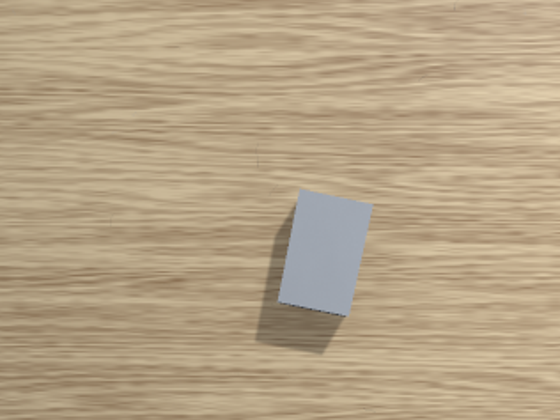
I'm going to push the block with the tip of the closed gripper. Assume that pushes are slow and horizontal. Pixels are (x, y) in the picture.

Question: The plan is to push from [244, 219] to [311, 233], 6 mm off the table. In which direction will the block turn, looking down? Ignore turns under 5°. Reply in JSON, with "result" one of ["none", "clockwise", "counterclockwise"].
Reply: {"result": "clockwise"}
